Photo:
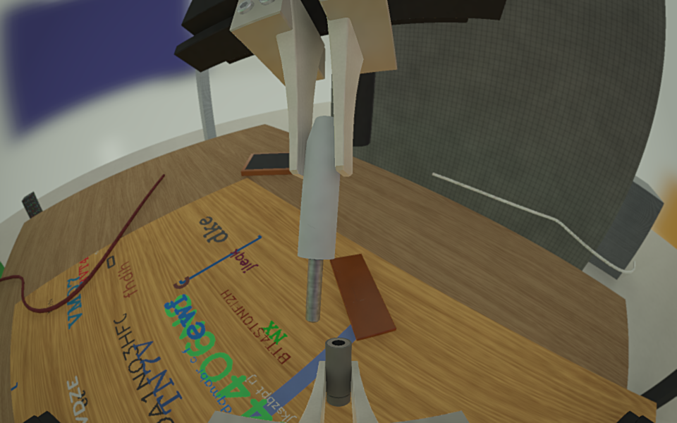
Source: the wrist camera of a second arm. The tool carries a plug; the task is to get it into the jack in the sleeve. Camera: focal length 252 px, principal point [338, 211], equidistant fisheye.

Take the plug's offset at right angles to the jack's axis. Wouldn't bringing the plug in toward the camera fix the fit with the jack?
No

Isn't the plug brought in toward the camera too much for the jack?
Yes

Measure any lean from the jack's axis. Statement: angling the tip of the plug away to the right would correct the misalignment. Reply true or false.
true
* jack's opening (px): [338, 342]
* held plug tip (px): [312, 320]
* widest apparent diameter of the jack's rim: 13 px
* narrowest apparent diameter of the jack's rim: 6 px
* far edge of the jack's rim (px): [338, 340]
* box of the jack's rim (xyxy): [331, 340, 345, 345]
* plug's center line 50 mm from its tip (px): [324, 138]
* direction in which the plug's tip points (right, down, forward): [-0.07, 1.00, -0.06]
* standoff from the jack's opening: 10.5 mm
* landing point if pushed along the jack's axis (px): [313, 353]
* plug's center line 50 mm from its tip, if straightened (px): [312, 138]
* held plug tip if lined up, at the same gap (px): [338, 312]
